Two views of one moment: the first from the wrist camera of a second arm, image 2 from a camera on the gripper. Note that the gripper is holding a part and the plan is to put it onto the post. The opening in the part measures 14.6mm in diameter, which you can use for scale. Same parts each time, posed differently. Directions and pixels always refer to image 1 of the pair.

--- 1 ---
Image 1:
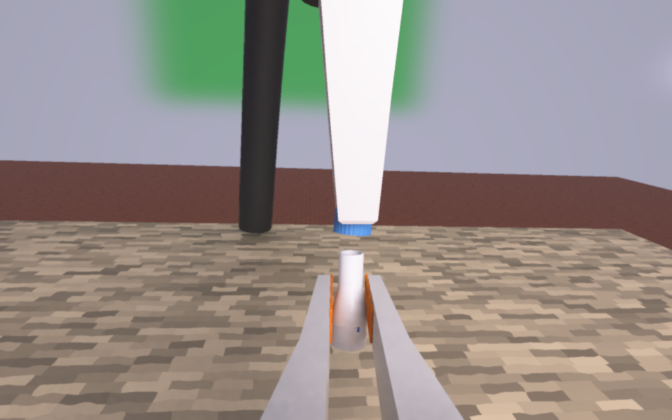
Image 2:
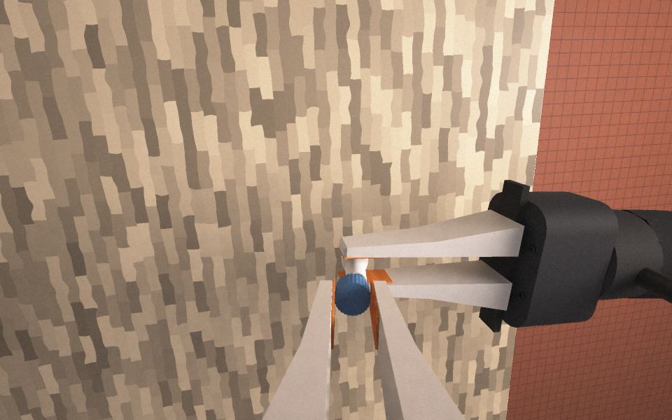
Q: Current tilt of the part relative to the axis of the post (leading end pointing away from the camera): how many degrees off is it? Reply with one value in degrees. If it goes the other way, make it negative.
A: -2

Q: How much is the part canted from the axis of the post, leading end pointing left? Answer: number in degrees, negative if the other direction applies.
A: 3

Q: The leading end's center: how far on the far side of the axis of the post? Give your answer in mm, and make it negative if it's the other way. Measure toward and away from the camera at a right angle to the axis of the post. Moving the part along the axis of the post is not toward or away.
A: 2.3

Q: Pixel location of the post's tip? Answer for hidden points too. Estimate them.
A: (351, 252)

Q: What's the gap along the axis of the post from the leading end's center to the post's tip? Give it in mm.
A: 9.9 mm

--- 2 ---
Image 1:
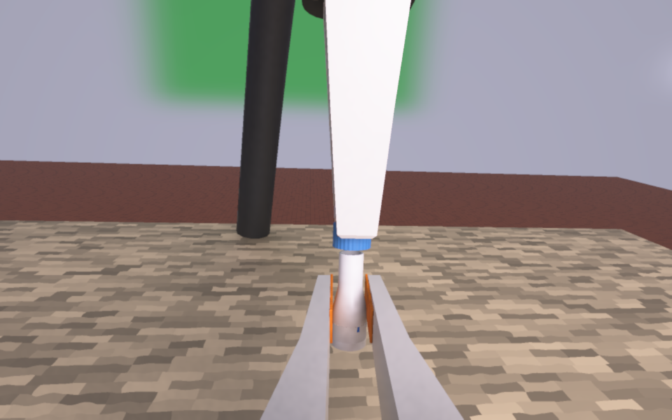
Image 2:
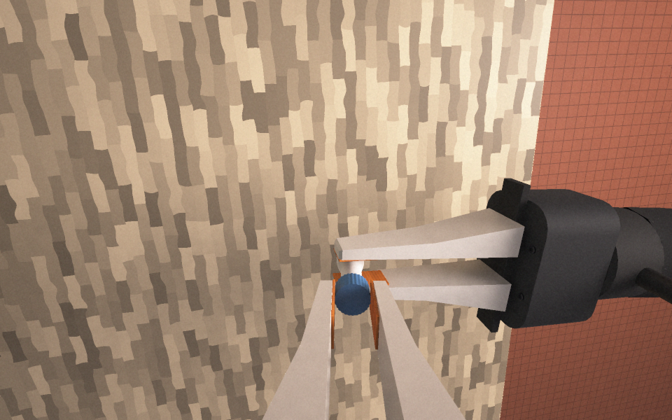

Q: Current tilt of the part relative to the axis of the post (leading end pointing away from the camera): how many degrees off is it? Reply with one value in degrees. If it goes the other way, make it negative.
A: 0

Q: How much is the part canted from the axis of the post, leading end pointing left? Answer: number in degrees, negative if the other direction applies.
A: 0

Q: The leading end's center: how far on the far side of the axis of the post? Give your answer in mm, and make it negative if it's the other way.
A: 0.0

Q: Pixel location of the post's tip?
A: (351, 252)

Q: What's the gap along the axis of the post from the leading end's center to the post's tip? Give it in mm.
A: 3.2 mm

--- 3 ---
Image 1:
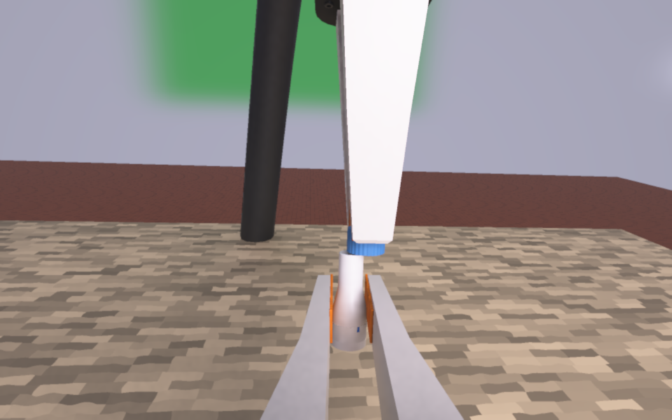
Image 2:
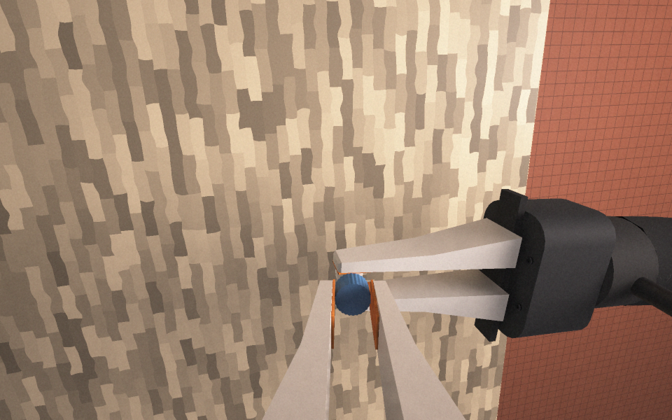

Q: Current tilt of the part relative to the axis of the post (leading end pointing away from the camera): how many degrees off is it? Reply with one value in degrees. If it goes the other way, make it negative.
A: 2

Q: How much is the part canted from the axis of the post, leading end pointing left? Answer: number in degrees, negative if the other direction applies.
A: 0

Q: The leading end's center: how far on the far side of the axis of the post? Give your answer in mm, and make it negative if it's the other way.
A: 0.8

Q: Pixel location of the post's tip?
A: (351, 252)

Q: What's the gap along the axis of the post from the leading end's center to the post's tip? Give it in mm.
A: 0.9 mm

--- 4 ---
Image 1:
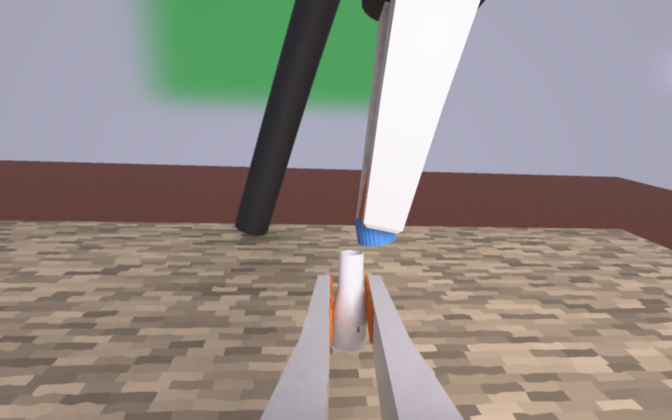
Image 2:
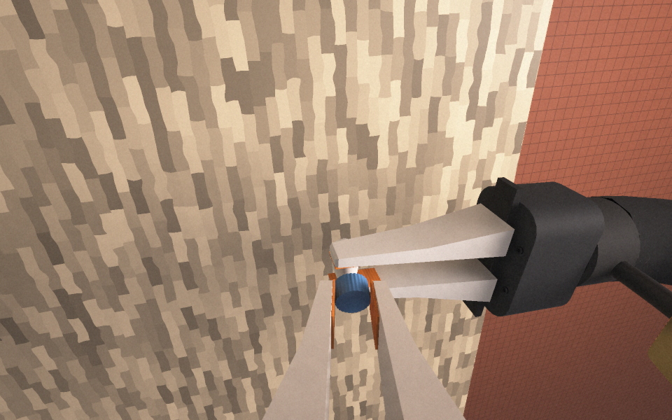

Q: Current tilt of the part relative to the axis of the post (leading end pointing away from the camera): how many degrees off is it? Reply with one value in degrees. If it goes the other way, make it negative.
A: 4

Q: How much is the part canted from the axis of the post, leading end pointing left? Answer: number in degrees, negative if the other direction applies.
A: -11

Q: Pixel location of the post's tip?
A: (351, 252)

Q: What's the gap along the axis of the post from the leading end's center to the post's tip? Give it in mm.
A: 6.5 mm

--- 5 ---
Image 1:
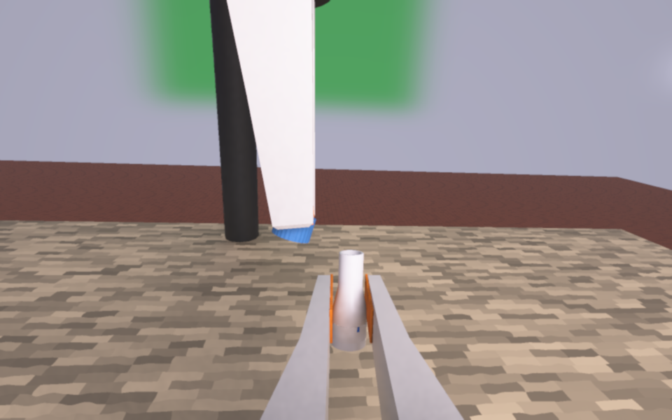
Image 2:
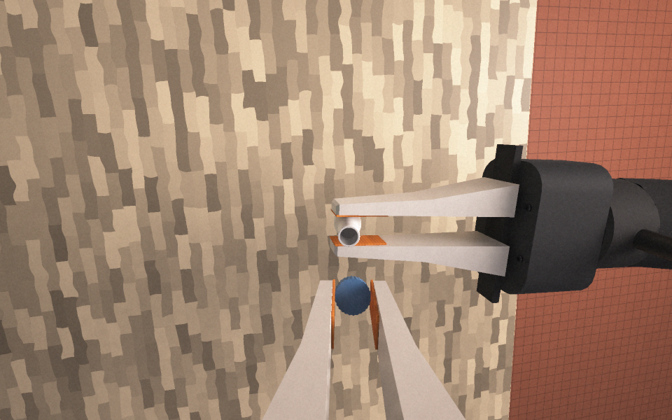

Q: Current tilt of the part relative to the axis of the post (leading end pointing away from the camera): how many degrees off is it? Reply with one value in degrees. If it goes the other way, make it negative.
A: 1

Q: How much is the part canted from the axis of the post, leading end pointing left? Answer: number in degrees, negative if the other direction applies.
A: 16

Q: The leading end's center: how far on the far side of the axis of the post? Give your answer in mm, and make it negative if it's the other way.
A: -1.7

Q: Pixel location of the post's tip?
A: (351, 252)

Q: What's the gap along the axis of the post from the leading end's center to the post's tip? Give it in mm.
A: 8.0 mm

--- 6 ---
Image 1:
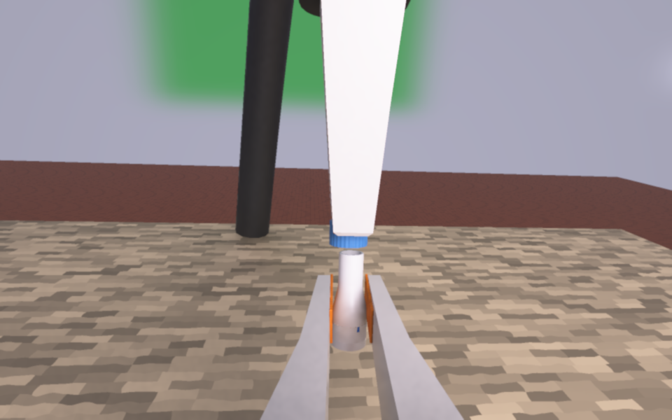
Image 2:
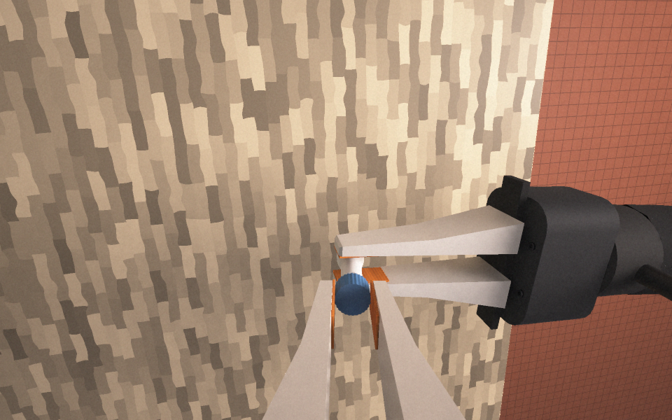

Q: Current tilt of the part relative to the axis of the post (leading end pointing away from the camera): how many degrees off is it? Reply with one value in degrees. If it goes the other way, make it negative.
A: 0

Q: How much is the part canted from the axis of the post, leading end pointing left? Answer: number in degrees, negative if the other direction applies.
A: 0

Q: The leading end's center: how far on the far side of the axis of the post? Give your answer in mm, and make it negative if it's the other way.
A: -0.1

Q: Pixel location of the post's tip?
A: (351, 252)

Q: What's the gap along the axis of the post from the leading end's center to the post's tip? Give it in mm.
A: 4.3 mm
